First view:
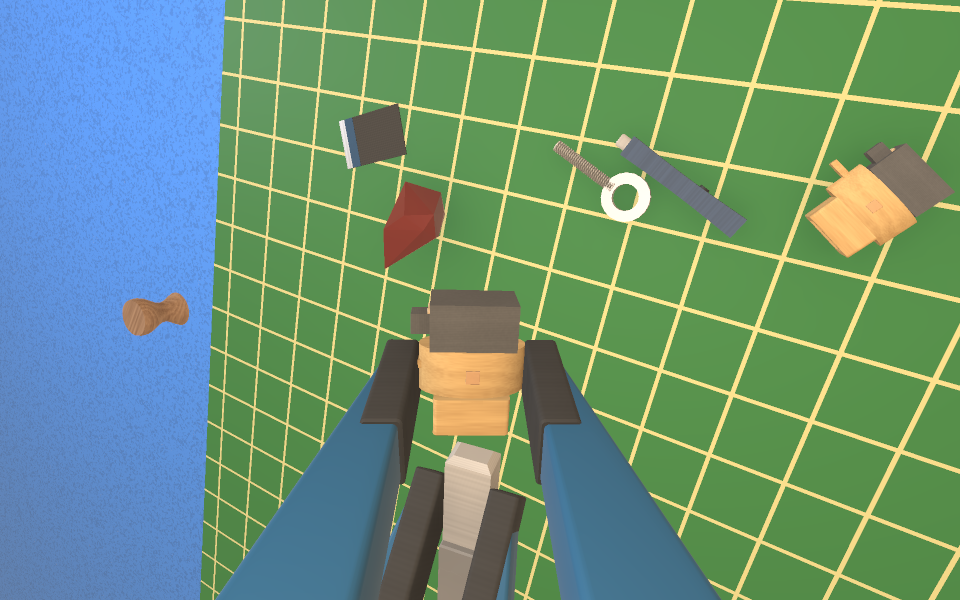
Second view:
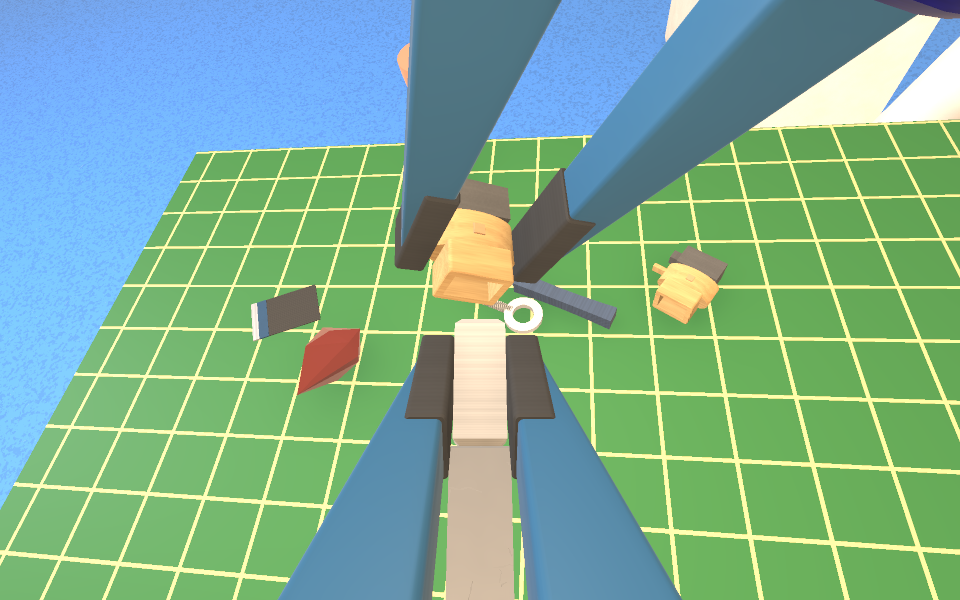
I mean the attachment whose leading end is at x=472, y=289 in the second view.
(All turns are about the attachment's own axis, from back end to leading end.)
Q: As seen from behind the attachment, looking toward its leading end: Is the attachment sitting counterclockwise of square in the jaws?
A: Yes

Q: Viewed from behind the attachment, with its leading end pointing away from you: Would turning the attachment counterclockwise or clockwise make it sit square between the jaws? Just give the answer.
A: Clockwise

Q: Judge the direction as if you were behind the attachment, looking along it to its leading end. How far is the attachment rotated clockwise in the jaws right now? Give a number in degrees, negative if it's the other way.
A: -3

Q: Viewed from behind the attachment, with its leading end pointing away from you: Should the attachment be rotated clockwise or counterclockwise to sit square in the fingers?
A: Clockwise
